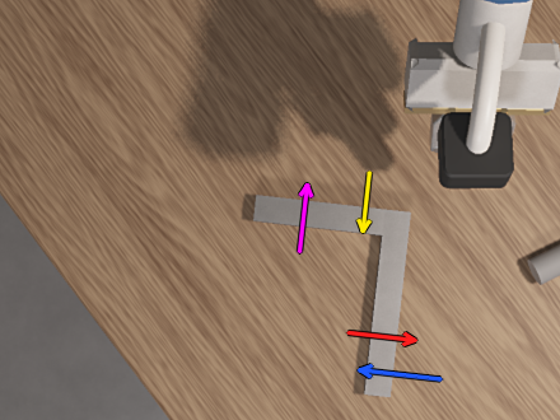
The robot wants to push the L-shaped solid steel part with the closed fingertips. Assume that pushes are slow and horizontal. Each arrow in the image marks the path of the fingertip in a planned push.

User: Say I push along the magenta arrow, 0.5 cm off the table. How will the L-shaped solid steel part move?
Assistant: It slides, and turns clockwise by about 25° (seen from above).
